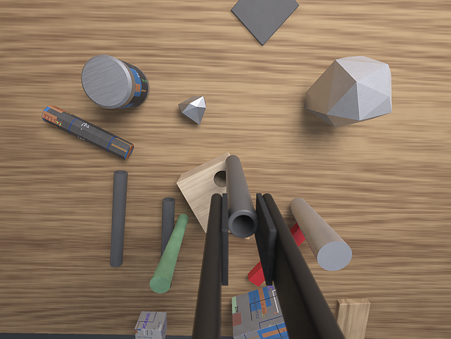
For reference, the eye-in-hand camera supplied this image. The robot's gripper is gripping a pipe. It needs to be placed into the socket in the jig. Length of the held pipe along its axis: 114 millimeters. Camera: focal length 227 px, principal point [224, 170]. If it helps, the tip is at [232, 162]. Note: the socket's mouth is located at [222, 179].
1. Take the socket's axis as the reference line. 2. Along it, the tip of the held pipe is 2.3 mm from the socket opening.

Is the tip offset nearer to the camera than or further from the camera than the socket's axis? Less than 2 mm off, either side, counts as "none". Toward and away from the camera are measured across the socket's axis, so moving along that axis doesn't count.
nearer
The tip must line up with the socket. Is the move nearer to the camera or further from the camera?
further
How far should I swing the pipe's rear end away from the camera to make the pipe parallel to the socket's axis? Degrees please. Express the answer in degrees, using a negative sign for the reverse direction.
0.4
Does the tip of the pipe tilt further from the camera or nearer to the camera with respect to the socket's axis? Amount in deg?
further, 0.4°
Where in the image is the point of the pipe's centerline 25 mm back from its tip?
[234, 169]
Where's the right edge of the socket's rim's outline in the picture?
[231, 178]
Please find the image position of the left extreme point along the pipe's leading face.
[225, 162]
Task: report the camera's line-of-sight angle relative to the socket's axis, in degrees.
18.5°
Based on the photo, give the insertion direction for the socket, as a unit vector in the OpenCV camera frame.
[0.00, -0.28, 0.96]
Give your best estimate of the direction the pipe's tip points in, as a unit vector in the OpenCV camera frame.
[0.00, -0.27, 0.96]
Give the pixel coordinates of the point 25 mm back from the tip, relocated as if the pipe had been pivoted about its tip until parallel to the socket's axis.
[233, 169]
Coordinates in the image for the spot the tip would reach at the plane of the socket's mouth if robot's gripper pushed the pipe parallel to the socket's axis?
[232, 161]
